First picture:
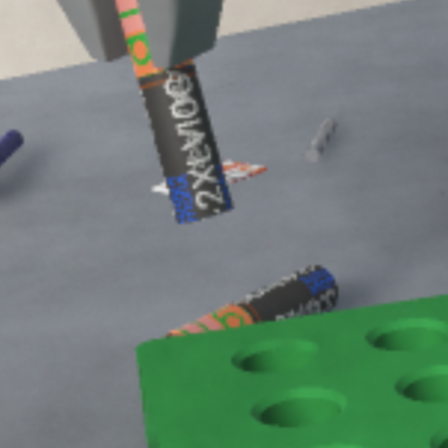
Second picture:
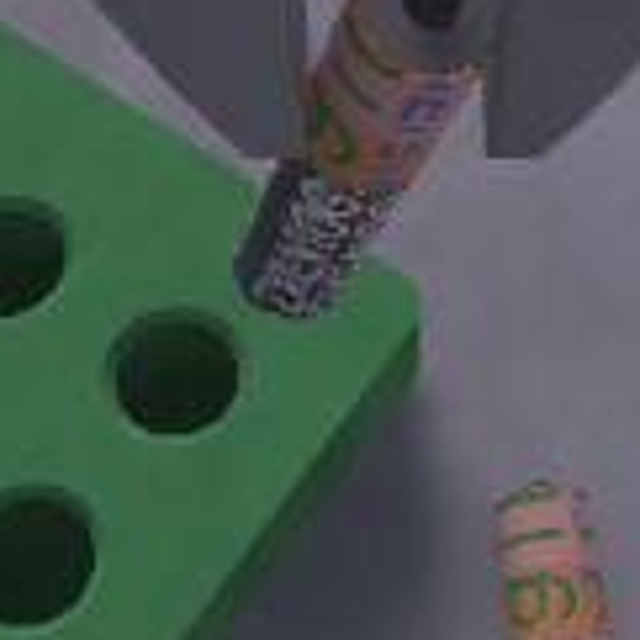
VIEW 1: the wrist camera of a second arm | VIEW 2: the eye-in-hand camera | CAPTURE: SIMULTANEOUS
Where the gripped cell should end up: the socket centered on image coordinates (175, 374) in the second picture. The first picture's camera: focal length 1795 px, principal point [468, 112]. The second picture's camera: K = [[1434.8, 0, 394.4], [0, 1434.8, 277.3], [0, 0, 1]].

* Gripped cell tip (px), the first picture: [205, 216]
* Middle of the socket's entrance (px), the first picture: [276, 355]
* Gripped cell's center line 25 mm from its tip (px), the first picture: [168, 82]
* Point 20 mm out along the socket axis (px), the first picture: [265, 249]
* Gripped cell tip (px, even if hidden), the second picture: [288, 268]
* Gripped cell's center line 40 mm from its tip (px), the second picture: [411, 39]
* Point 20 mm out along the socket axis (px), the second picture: [146, 298]
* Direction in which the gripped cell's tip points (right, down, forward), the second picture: [-0.27, 0.38, 0.88]
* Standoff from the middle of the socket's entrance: 24.2 mm
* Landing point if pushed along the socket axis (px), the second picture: [303, 364]
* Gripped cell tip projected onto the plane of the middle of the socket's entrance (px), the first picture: [219, 342]
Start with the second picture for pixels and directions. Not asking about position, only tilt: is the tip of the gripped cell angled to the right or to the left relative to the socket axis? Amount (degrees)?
Left, 14.8°
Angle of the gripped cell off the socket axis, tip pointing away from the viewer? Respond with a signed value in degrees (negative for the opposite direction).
6.0
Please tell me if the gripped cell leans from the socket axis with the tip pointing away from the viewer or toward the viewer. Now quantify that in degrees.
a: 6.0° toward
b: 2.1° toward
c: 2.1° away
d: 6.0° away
d
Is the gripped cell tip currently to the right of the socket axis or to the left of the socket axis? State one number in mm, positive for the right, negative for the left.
13.5
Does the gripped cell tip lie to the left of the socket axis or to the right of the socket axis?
Right
